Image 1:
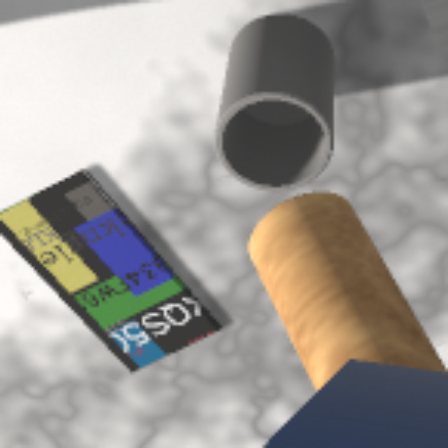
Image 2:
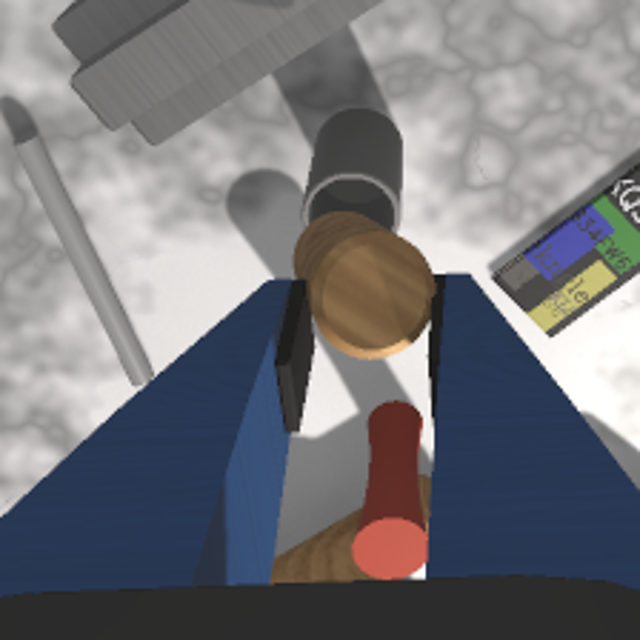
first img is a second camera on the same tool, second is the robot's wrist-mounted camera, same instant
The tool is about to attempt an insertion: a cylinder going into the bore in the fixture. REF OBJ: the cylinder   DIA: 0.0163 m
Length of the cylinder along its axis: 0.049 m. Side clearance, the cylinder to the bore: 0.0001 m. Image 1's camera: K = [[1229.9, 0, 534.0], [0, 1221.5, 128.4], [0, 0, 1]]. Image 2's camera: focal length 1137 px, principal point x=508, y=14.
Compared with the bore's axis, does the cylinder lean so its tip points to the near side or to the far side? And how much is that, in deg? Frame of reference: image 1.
Near side, 12°

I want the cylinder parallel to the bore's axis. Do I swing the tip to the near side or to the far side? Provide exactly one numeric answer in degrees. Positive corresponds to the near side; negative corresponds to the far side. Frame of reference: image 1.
-12
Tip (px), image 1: x=298, y=226
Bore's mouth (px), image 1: x=274, y=144
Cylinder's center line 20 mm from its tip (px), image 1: x=352, y=326
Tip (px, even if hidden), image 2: x=340, y=258
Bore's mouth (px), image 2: x=351, y=216
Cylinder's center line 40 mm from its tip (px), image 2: x=367, y=287
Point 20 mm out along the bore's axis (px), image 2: x=344, y=273
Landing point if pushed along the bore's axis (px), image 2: x=348, y=194
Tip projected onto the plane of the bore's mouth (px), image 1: x=303, y=146

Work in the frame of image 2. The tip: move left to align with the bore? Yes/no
No
